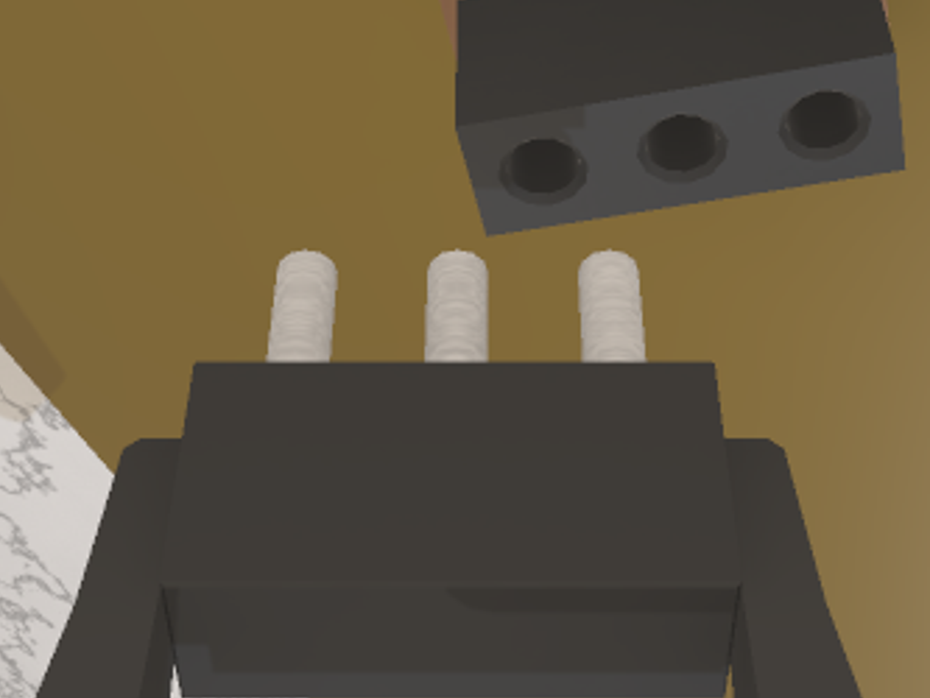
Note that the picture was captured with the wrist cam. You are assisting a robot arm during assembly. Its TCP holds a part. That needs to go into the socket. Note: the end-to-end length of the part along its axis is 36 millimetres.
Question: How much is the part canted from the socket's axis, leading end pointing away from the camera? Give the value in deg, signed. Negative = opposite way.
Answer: 0
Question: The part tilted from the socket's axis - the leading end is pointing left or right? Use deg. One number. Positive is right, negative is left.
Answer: 0
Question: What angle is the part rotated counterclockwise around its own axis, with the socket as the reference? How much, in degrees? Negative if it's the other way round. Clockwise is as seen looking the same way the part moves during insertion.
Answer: -12
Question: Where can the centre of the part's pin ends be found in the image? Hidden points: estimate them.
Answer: x=457, y=272
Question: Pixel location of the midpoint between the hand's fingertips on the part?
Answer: x=454, y=456
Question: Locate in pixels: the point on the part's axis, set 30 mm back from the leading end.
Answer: x=452, y=573
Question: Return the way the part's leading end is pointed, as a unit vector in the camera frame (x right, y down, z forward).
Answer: [0.00, -0.67, 0.74]
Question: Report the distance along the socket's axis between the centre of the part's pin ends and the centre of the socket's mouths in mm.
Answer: 13.7 mm
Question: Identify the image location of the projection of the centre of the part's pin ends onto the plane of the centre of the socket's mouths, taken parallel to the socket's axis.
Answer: x=459, y=162
